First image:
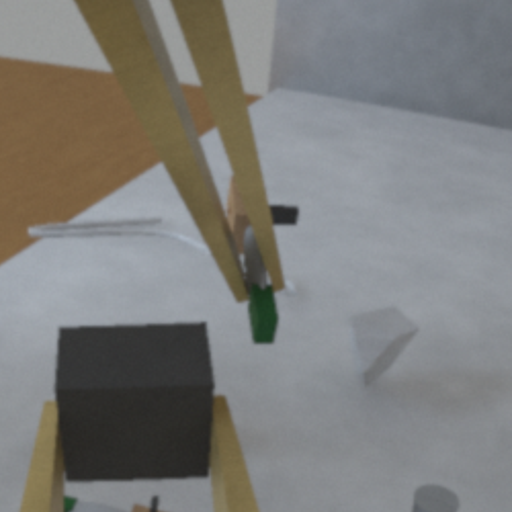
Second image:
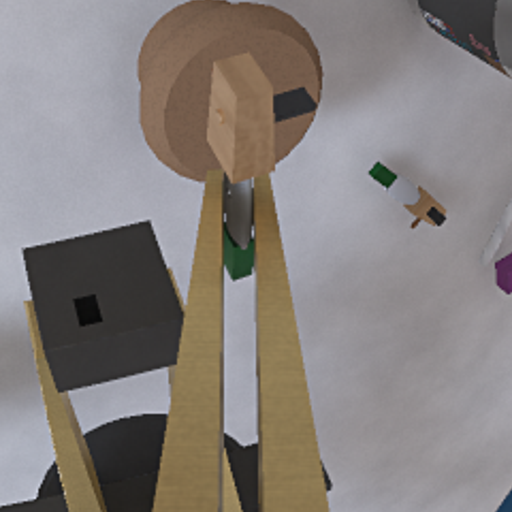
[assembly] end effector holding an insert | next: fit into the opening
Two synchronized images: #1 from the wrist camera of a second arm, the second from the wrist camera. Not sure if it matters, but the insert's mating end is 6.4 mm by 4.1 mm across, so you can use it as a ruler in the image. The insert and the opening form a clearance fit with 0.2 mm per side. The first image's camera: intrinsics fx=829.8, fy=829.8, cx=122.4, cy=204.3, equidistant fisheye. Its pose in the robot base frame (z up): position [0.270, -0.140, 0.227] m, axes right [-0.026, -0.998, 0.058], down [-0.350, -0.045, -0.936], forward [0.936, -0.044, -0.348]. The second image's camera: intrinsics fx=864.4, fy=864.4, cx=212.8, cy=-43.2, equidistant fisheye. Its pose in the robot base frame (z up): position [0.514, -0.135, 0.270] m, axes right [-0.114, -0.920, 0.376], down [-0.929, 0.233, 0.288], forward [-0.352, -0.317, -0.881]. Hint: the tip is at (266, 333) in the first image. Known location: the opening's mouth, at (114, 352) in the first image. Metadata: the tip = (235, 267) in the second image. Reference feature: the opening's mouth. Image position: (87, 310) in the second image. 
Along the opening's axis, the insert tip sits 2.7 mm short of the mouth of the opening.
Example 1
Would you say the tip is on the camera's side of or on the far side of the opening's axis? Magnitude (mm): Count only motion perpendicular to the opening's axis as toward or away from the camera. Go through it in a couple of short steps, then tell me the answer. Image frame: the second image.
The second image: tip at (235, 267), opening at (87, 310)
The first image: tip at (266, 333), opening at (114, 352)
Let g be the gap along the axis, d the offset away from the second image's camera, and s the offset to the right in the second image
s ≈ 28.4 mm
In the second image it looks 1.5 mm out along the axis: 0.57 g + 0.81 d - 0.12 s = 1.5
In the first image it looks 3.1 mm out along the axis: 0.69 g - 0.71 d + 0.15 s = 3.1
Solving: g = 2.6 mm, d = 4.2 mm
=> far side, 4.2 mm

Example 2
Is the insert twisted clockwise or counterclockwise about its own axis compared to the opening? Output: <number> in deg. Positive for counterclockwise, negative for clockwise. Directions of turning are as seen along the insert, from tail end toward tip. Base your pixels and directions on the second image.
5

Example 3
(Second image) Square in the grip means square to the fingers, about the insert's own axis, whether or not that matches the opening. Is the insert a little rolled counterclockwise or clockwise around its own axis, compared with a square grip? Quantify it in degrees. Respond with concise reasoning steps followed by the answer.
Across its tip, its midline runs from (226, 270) to (244, 264)
Square in the fingers, that would run from (226, 267) to (245, 267)
So it's rolled about 23° counterclockwise
=> counterclockwise, 23°

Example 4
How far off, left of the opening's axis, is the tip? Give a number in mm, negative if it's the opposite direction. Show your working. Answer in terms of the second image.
Tip at (235, 267), opening at (87, 310)
Gap along the axis ≈ 2.7 mm
Pushed straight in, it lands at (236, 275)
Its miss has a component of 151.8 px right
Scale that way ≈ 5.33 px/mm
Offset = 151.8 / 5.33 = 28.5 mm
=> -28.5

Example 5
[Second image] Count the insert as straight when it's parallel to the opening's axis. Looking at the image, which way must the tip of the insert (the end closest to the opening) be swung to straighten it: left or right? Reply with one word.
right

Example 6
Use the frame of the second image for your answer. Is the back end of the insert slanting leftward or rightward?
It slants rightward.

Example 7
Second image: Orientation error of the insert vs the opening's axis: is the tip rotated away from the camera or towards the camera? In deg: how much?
away, 1°

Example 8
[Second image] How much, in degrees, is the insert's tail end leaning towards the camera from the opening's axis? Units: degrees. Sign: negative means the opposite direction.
1
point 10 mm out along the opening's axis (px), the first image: (114, 316)
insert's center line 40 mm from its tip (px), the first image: (244, 212)
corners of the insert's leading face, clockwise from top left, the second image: (221, 259), (238, 253), (250, 275), (232, 281)
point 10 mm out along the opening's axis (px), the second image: (80, 279)
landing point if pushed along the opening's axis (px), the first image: (268, 343)
